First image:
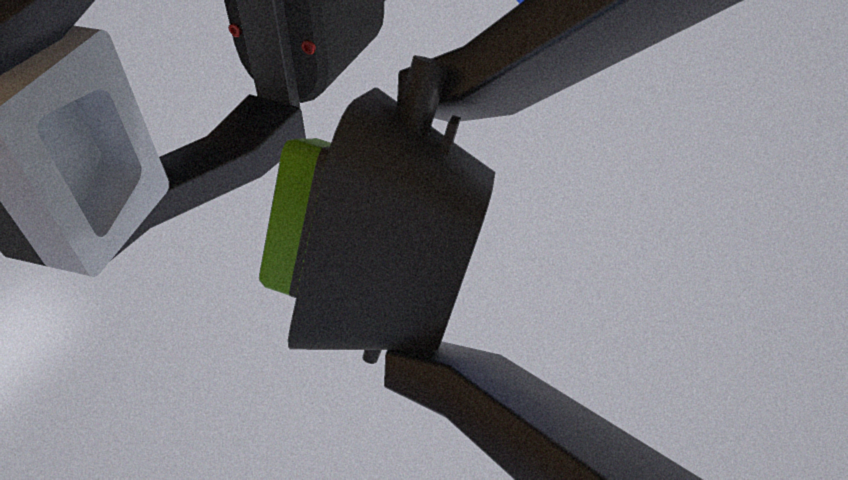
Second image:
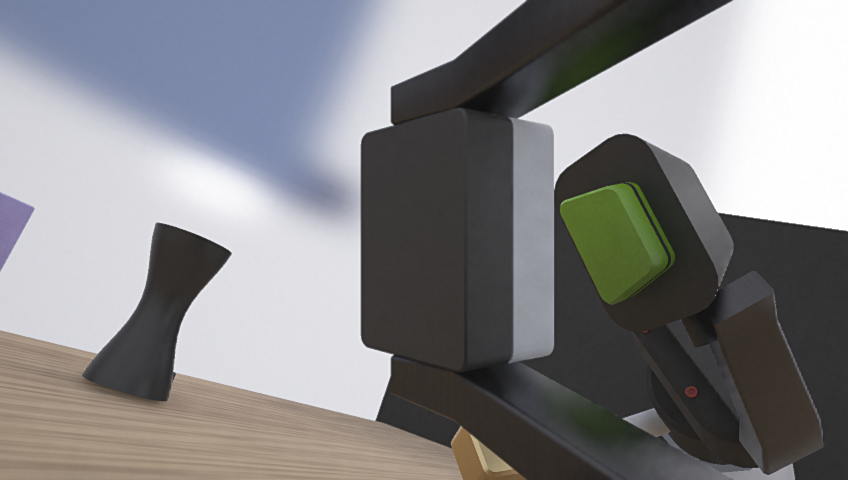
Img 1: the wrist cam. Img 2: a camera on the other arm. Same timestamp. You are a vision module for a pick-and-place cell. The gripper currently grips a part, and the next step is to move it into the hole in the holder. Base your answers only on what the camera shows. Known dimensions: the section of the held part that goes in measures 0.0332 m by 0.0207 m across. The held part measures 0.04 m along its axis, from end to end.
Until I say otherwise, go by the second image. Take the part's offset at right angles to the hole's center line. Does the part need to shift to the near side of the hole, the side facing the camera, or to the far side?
near
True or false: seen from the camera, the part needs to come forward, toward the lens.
True
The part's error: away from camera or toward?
Away from the camera.
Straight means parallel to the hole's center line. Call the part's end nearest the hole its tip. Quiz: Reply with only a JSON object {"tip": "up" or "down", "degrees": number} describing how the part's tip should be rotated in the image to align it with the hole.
{"tip": "up", "degrees": 10}
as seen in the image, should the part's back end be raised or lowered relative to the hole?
it should be lowered.
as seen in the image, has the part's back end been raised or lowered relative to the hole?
it's been raised.
